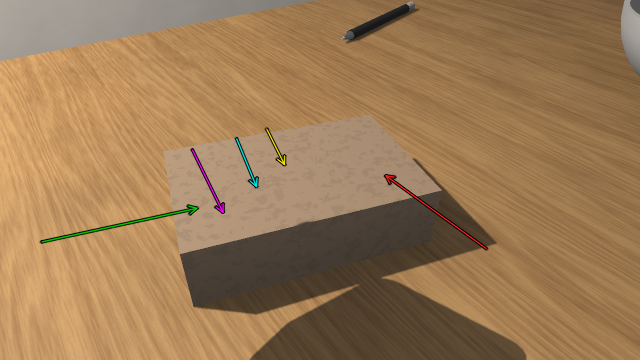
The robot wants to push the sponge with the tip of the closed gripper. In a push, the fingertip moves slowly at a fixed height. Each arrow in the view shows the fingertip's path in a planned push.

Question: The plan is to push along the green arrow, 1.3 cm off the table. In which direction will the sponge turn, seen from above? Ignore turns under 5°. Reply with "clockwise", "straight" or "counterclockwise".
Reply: straight
